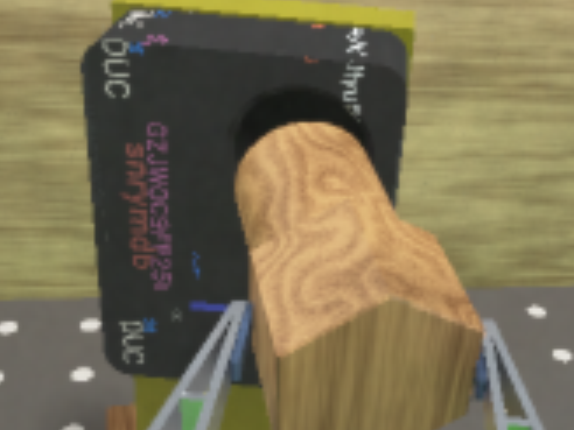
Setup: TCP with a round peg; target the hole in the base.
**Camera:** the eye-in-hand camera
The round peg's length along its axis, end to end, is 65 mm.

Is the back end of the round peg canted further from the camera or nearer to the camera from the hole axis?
Further

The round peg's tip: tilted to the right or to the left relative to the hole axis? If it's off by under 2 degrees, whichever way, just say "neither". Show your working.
Tip at [303, 182]
50 mm back along its center line: [357, 329]
If it were straight, that would be at [274, 305]
The difference has a component of 87.9 px to the right
At about 5.55 px/mm, that's 87.9 / 5.55 = 15.8 mm
Its back end leans asin(15.8 / 50) = 18° that way, so its tip points to the left
=> Left

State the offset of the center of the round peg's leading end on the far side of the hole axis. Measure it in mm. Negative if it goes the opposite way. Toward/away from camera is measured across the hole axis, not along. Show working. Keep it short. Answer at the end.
Tip at [303, 182], hole at [299, 157]
Gap along the axis ≈ 17.5 mm
Pushed straight in, it lands at [310, 151]
Its miss has a component of 8.3 px nearer to the camera
Scale that way ≈ 3.72 px/mm
Offset = 8.3 / 3.72 = 2.2 mm
=> -2.2

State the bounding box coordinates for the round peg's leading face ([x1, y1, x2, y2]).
[235, 122, 369, 238]

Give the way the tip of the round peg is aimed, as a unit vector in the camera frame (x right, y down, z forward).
[-0.25, -0.59, 0.77]

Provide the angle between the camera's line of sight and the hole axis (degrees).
25

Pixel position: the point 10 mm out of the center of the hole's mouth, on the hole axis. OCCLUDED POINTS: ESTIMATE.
[295, 174]
